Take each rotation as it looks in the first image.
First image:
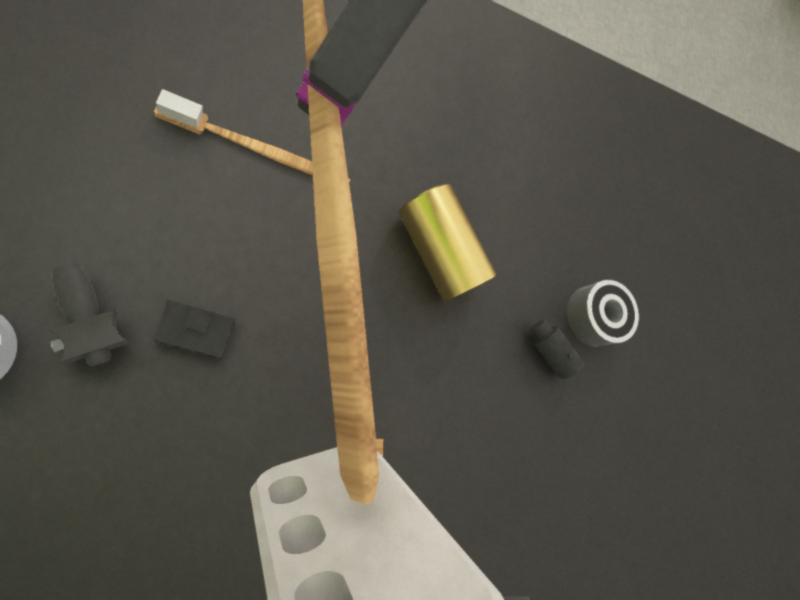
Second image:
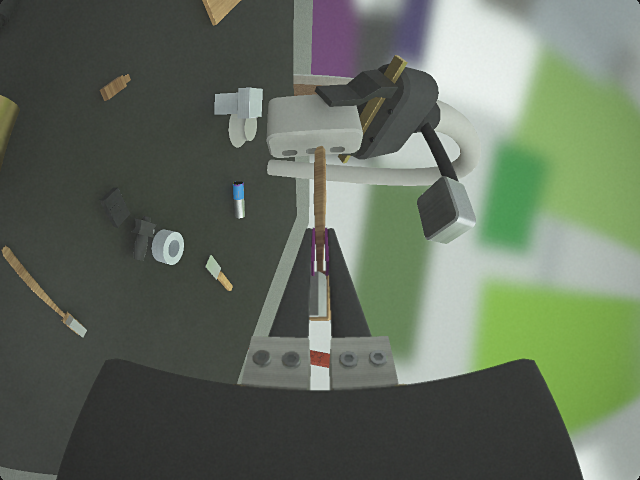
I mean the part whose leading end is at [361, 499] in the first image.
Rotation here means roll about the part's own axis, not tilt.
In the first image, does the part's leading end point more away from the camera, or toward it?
Away
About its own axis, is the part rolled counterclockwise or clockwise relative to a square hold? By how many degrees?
Counterclockwise, 25.7°
